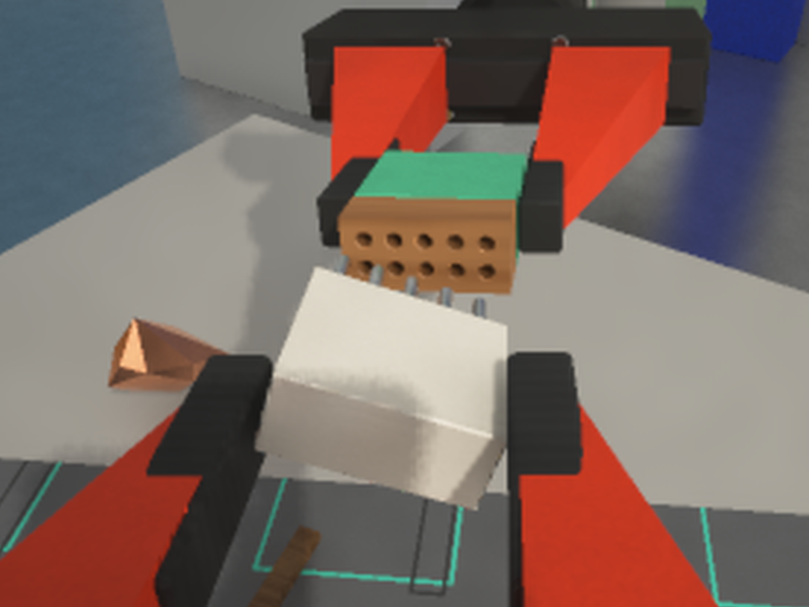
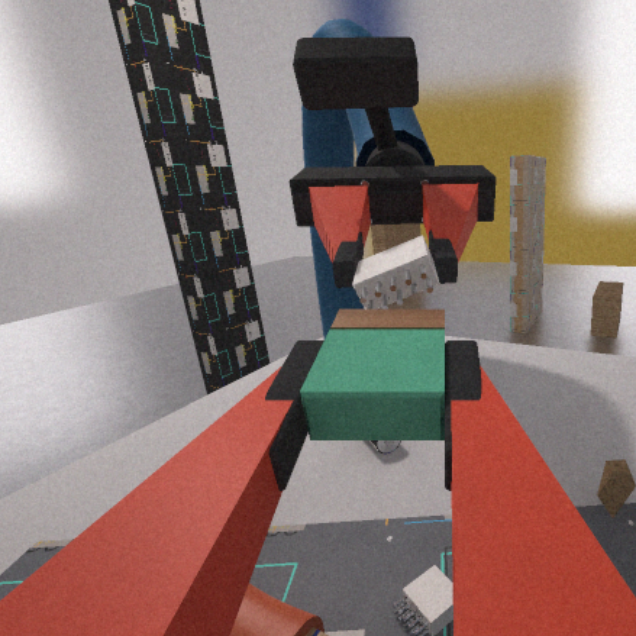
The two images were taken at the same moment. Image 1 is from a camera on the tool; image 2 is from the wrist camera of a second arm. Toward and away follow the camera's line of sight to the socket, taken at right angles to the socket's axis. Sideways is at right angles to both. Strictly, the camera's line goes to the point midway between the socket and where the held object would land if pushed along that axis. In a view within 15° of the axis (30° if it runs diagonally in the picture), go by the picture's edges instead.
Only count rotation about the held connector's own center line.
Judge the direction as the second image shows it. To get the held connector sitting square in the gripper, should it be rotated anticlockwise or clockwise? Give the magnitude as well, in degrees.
20.8° clockwise
